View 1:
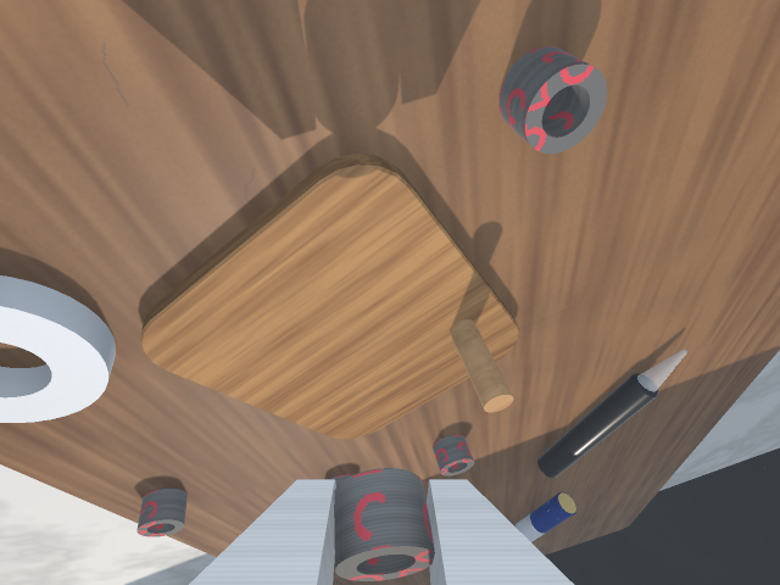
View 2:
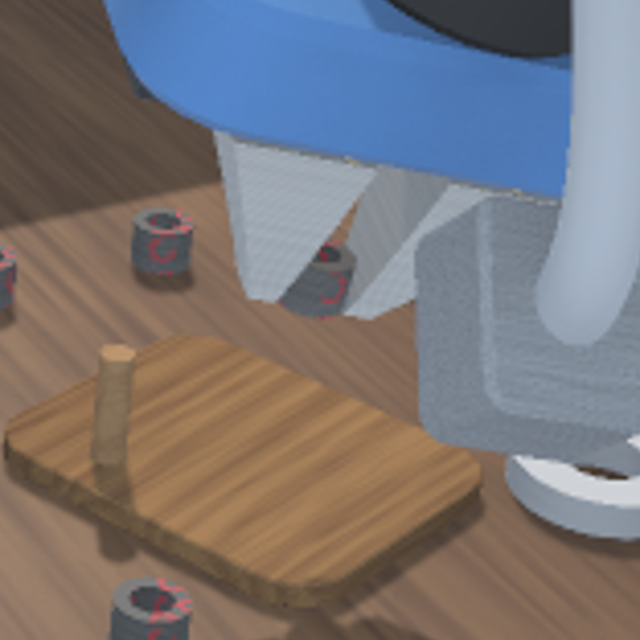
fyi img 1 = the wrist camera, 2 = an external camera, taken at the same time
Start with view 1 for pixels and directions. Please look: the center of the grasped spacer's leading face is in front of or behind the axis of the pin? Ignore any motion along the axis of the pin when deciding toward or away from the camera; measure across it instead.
in front

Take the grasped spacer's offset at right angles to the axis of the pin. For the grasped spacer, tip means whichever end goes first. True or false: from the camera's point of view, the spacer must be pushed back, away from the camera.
True

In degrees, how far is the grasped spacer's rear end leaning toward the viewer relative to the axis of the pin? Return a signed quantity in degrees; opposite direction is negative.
4.6

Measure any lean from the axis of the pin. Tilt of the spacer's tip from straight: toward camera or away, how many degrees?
Away, 4.6°

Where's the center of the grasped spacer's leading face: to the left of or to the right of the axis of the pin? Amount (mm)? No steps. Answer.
left, 27.3 mm

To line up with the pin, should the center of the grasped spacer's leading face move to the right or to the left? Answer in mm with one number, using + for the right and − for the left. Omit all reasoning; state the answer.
27.3

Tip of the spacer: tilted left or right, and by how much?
Right by 5.7°

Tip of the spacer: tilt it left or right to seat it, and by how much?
Left by 5.7°

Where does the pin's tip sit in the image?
(498, 403)

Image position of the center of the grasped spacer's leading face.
(378, 488)

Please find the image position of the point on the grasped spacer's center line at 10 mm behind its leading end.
(385, 557)

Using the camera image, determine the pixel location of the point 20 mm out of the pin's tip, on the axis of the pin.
(539, 488)

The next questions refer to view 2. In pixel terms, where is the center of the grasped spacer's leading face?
(307, 300)

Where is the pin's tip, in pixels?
(117, 352)

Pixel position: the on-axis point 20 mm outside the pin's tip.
(126, 264)

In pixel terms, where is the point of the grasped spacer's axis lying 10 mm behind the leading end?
(319, 256)

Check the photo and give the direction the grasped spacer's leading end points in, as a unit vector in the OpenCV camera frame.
[-0.18, 0.90, 0.39]

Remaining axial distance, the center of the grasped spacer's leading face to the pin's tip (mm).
18.6 mm

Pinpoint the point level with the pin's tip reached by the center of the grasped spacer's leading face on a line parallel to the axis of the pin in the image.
(297, 383)

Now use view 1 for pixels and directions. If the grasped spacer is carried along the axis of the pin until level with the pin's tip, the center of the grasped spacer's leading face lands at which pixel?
(358, 393)

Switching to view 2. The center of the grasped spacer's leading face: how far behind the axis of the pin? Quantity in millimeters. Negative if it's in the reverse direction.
-3.6

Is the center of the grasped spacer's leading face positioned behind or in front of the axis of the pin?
in front
